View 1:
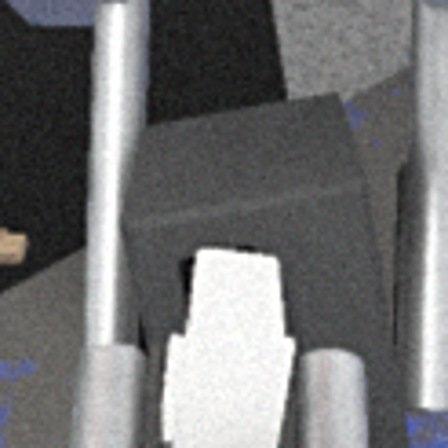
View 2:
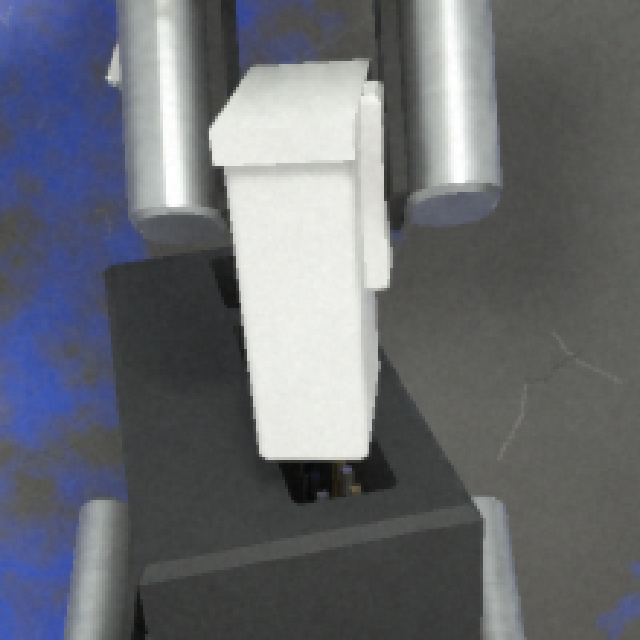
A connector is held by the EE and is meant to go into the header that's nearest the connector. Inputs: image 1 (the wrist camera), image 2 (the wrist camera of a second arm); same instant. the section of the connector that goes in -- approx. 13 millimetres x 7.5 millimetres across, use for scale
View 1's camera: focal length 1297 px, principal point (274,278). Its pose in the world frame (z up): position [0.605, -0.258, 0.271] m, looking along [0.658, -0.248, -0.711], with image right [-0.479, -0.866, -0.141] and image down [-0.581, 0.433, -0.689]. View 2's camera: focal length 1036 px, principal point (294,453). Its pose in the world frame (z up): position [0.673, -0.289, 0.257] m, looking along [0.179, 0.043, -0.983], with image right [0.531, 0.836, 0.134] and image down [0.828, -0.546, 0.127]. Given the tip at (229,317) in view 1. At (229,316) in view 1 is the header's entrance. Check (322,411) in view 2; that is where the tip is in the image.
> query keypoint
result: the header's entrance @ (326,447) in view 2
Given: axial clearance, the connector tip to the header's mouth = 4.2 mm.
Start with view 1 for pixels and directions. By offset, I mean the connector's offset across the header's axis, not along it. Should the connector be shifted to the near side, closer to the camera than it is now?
No
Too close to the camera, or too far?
Too close.
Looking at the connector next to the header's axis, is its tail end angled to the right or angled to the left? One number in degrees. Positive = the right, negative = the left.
0
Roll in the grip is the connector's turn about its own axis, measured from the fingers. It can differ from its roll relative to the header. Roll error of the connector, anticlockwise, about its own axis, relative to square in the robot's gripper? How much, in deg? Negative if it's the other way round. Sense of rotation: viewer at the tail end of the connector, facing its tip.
-6
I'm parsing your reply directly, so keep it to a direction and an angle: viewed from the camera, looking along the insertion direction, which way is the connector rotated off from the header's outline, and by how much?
clockwise 19°
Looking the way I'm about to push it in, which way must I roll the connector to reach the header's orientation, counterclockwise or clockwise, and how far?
Counterclockwise, 19°.
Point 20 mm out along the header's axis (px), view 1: (228,408)
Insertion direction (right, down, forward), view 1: [-0.03, -0.35, 0.94]
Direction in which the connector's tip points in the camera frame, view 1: [-0.03, -0.35, 0.94]
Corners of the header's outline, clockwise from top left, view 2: (261,413), (354,397), (399,486), (293,506)
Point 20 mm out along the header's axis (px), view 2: (305,192)
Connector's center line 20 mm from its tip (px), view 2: (300,136)
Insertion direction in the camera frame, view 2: [0.08, 0.83, 0.55]
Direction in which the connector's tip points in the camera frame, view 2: [0.08, 0.83, 0.55]
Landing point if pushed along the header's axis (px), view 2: (326,459)
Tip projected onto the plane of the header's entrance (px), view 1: (229,301)
